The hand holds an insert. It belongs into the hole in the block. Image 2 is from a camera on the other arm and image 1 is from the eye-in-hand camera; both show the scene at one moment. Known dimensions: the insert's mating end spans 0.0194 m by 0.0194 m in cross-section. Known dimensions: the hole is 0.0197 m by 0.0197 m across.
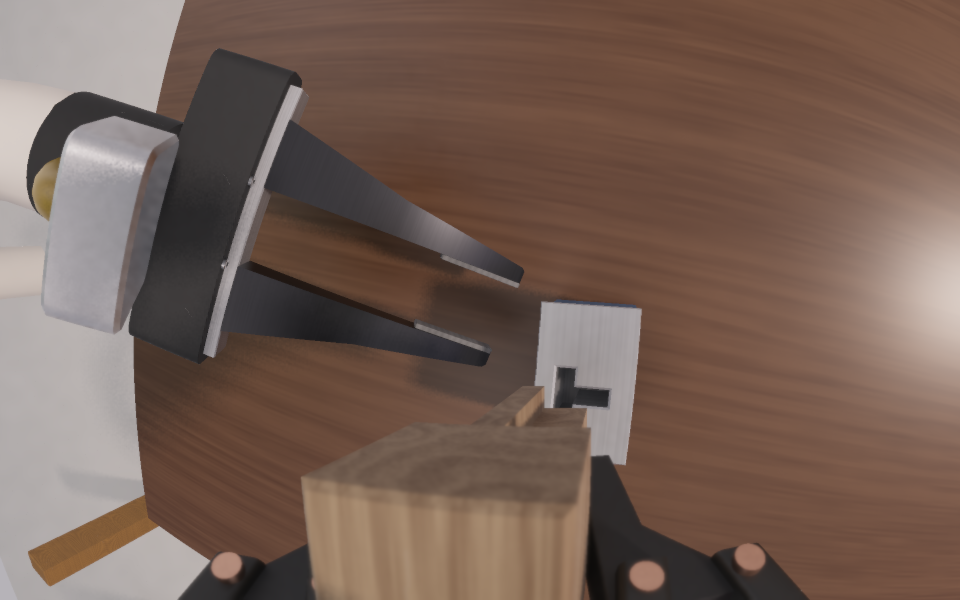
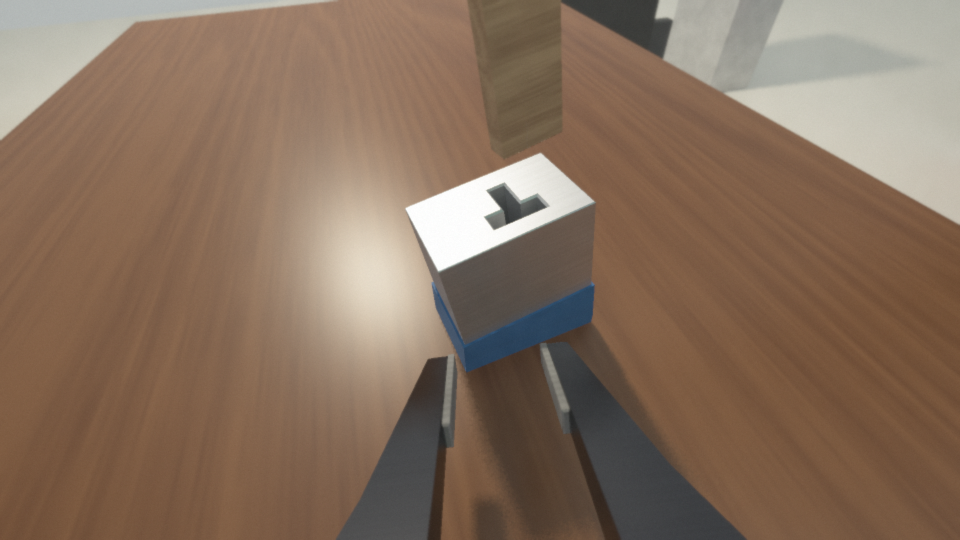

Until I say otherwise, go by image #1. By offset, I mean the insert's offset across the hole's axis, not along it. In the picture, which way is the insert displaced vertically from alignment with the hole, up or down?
Down

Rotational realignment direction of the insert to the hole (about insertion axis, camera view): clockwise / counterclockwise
clockwise

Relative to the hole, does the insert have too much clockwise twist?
No.

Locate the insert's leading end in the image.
(554, 417)

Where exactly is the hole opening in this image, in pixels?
(581, 396)

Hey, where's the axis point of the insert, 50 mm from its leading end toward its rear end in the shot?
(527, 465)

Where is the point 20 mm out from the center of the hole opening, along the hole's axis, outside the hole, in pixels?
(577, 406)

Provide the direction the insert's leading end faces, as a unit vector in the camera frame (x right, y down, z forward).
[0.26, 0.04, 0.96]

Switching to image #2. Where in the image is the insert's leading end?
(514, 133)

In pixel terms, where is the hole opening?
(508, 201)

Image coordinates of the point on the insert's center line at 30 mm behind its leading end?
(502, 17)

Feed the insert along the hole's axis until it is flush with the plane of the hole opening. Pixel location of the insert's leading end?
(523, 207)

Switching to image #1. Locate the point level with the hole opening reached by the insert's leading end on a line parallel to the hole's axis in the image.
(563, 402)

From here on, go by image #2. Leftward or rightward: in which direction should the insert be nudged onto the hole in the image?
Leftward
